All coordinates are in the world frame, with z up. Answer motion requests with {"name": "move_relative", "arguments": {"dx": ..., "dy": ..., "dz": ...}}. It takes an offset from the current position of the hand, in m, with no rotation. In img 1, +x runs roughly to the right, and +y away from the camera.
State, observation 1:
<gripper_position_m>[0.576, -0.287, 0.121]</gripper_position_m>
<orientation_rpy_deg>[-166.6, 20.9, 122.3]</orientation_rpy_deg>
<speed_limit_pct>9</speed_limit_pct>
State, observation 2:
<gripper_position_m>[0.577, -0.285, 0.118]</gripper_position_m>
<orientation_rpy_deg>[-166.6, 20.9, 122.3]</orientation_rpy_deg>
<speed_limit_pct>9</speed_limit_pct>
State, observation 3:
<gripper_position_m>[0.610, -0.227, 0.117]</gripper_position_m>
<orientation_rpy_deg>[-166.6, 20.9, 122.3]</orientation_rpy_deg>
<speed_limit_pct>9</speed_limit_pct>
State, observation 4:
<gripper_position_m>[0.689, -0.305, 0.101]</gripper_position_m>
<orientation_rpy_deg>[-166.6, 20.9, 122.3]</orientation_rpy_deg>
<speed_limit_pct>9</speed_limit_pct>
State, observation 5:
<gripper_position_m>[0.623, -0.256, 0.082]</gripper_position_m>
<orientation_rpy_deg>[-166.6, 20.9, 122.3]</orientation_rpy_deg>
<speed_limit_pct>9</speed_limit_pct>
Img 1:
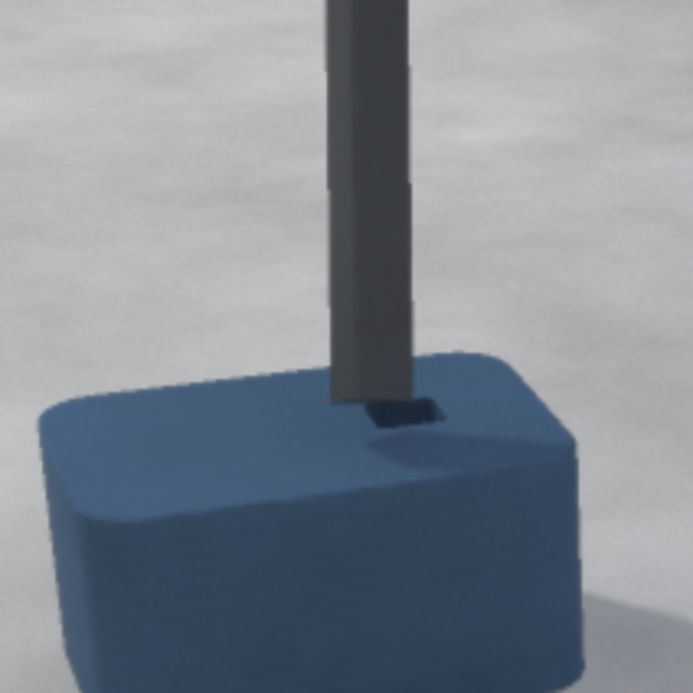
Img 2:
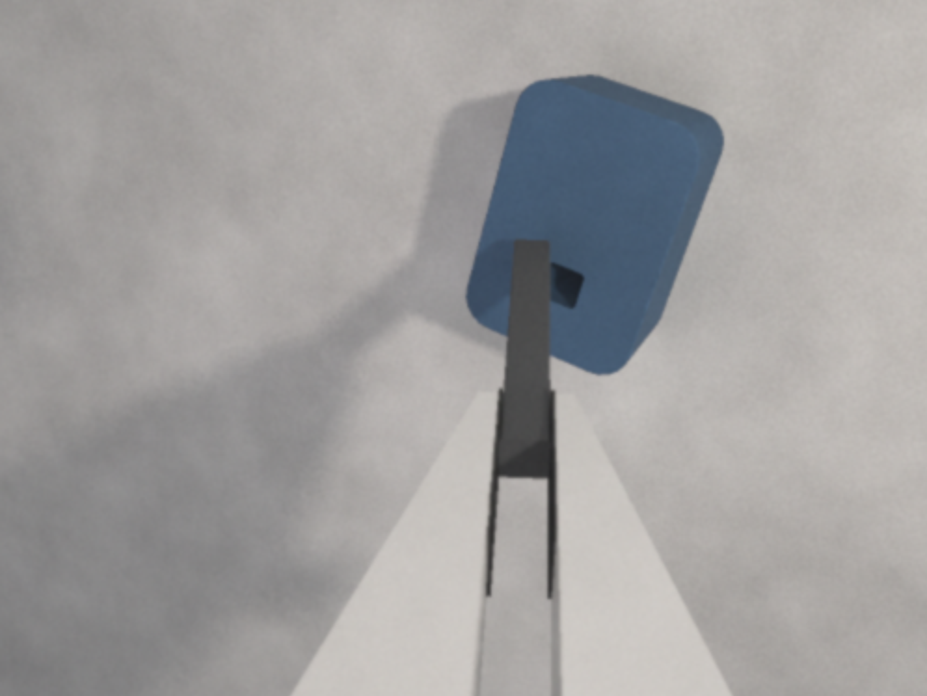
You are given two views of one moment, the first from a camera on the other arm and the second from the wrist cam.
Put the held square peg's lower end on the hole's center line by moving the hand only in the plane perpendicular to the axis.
{"name": "move_relative", "arguments": {"dx": 0.003, "dy": 0.008, "dz": 0.000}}
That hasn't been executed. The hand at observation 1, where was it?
[0.576, -0.287, 0.121]
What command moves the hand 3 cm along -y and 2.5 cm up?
{"name": "move_relative", "arguments": {"dx": 0.000, "dy": -0.030, "dz": 0.025}}
